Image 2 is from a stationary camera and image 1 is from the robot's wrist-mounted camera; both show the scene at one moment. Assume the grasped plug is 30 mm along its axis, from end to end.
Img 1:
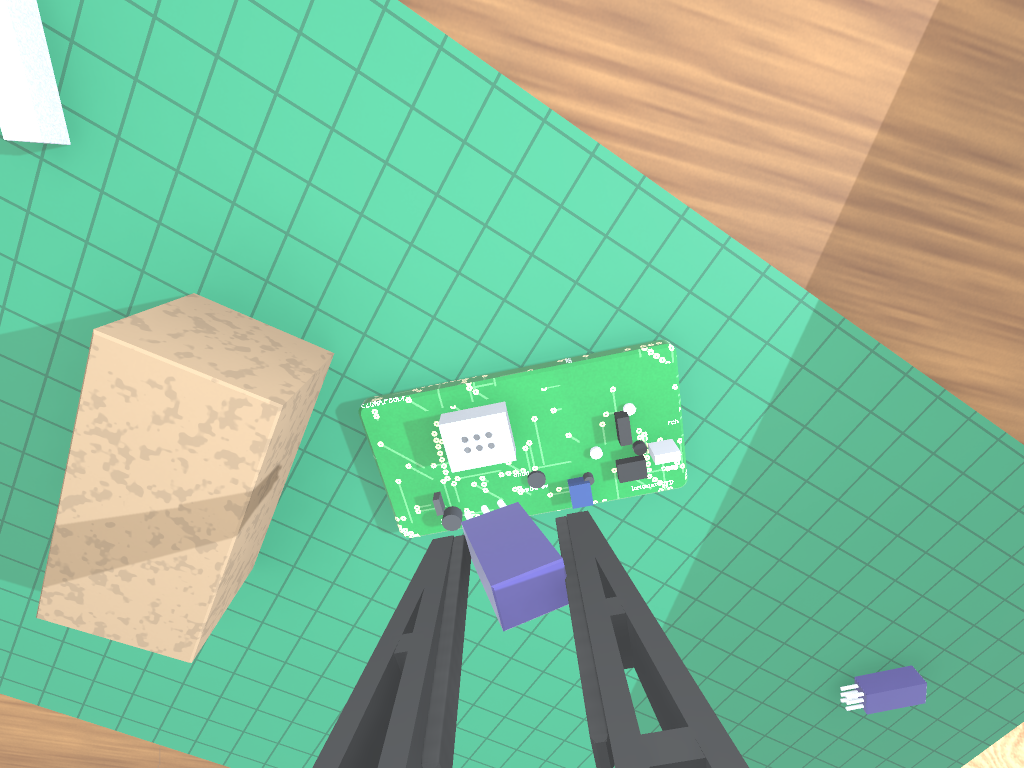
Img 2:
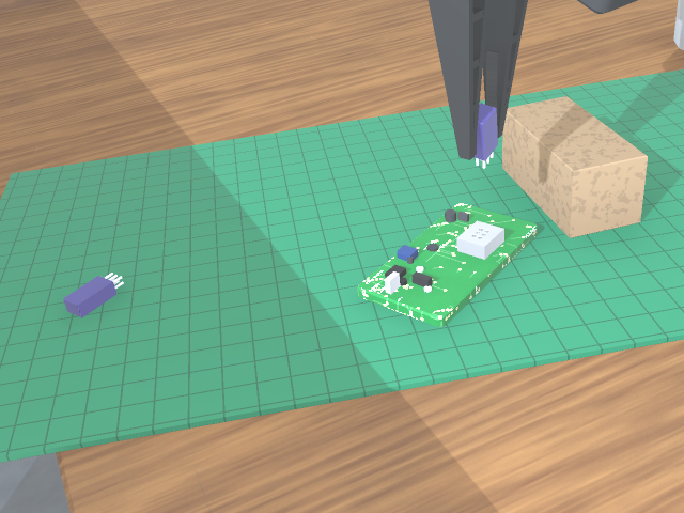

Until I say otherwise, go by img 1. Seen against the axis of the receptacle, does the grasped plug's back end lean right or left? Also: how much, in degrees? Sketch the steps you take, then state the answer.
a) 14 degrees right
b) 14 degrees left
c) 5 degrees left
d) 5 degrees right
Leading end at (486, 515)
20 mm back along its center line: (514, 563)
If it were straight, that would be at (482, 586)
The difference has a component of 29.9 px right
At about 5.95 px/mm, that's 29.9 / 5.95 = 5.0 mm
Its back end leans asin(5.0 / 20) = 14° that way, so its leading end points left
Answer: a
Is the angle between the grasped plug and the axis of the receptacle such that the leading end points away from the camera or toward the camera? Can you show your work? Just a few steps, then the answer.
Leading end at (486, 515)
20 mm back along its center line: (514, 563)
If it were straight, that would be at (482, 586)
The difference has a component of 20.2 px toward the camera
At about 4.74 px/mm, that's 20.2 / 4.74 = 4.3 mm
Its back end leans asin(4.3 / 20) = 12° that way, so its leading end points away from the camera
Answer: Away
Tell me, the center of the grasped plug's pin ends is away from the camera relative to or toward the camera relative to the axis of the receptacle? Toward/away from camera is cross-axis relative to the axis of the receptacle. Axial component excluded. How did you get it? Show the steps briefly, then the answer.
Img 1: leading end at (486, 515), receptacle at (477, 443)
Img 2: leading end at (484, 161), receptacle at (480, 233)
Let g be the gap along the axis, d the offset away from img 1's camera, and s the offset to the right in img 1
s ≈ 3.1 mm
In img 1 it looks 14.6 mm out along the axis: 0.47 g + 0.88 d - 0.02 s = 14.6
In img 2 it looks 33.6 mm out along the axis: 0.85 g + 0.39 d - 0.36 s = 33.6
Solving: g = 44.0 mm, d = -6.8 mm
Answer: Toward
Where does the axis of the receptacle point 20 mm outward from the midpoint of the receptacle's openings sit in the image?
(474, 480)
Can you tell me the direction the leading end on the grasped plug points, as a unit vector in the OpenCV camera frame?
[-0.30, -0.18, 0.94]
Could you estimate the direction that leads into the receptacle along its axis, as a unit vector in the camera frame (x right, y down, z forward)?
[-0.03, -0.38, 0.93]
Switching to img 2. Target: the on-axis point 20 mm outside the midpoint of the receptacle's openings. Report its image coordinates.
(480, 198)
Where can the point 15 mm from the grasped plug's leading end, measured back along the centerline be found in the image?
(483, 137)
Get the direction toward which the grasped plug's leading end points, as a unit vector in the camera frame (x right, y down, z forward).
[0.18, 0.61, 0.77]
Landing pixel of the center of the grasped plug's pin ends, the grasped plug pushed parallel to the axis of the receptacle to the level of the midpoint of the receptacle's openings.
(485, 240)
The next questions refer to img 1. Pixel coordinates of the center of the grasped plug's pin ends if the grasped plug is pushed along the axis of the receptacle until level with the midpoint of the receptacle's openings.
(490, 423)
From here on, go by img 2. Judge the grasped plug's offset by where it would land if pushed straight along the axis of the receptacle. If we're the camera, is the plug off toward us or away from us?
toward us
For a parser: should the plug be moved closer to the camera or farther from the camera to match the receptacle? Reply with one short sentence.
It should be moved farther from the camera.
